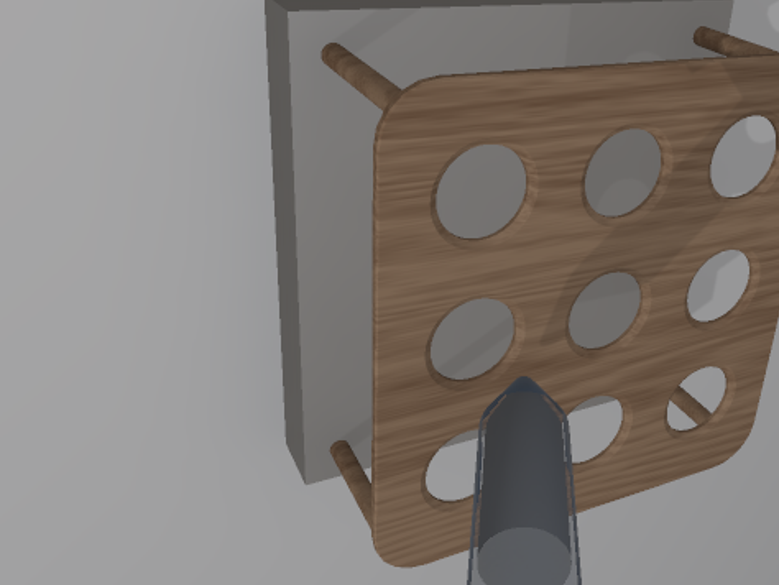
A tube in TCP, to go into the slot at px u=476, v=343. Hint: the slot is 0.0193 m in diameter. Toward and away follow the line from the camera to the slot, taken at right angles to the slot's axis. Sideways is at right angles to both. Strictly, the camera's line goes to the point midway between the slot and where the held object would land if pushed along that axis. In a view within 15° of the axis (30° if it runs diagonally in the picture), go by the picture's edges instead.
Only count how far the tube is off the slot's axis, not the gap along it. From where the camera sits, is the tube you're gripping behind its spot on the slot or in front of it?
Behind
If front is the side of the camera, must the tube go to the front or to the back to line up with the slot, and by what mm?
To the front, 12 mm.
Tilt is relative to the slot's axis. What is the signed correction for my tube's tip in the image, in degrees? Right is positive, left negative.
-22°
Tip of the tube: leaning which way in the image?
Right
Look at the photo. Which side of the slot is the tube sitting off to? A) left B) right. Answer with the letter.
B
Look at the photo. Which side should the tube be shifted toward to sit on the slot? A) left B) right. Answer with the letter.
A
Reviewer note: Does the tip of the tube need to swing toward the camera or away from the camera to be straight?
The tip needs to swing 20° toward the camera.
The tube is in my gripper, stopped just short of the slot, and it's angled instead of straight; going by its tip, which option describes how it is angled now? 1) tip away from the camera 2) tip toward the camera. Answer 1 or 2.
1
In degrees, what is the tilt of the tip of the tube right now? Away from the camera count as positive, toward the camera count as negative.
+20°
